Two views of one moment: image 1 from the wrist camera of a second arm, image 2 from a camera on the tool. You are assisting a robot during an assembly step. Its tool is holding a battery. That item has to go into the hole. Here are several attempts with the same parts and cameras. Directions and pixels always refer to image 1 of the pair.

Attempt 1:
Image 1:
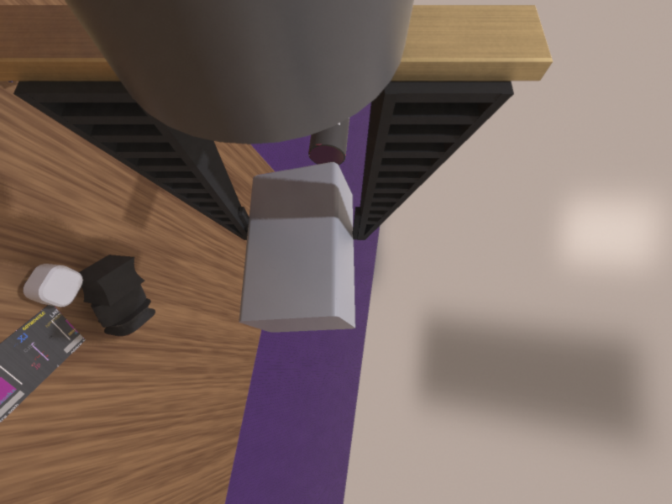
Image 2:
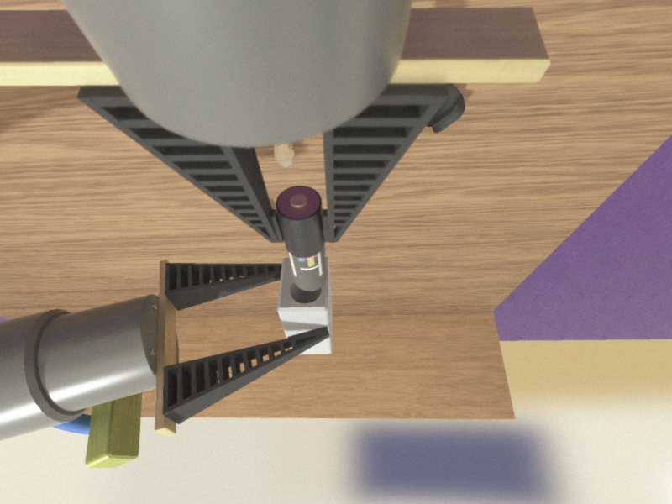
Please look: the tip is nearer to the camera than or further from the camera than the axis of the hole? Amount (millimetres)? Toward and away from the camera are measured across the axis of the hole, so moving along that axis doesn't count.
further, 3.9 mm

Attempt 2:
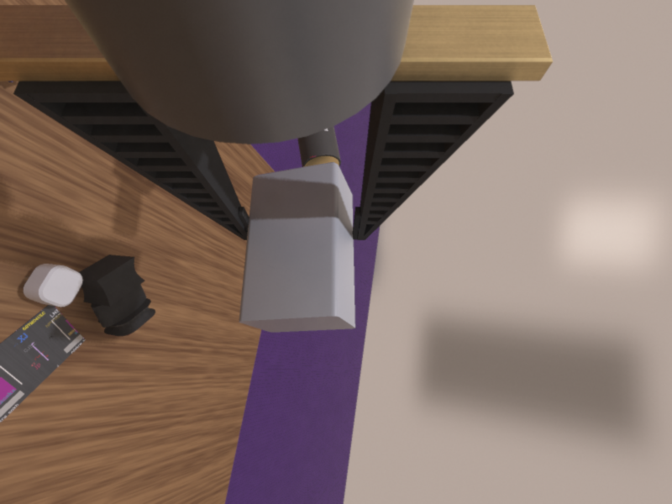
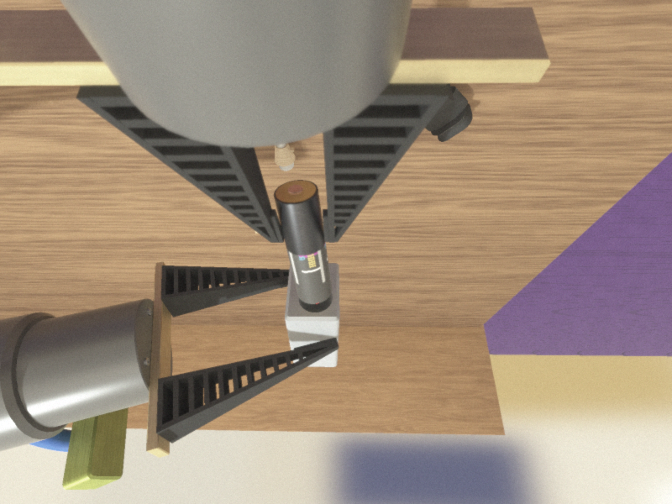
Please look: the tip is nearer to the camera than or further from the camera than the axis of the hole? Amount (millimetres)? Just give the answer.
nearer, 0.6 mm

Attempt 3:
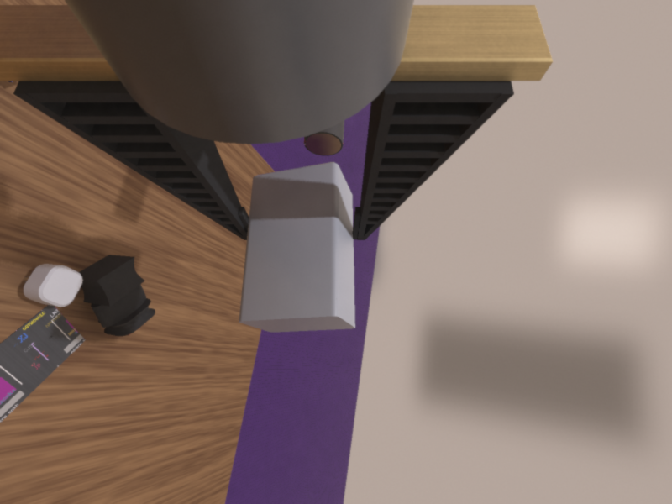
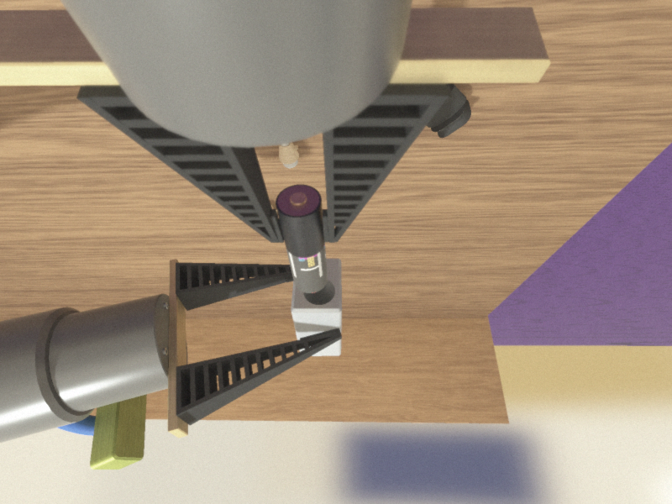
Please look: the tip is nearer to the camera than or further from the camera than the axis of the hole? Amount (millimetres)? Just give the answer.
nearer, 5.4 mm
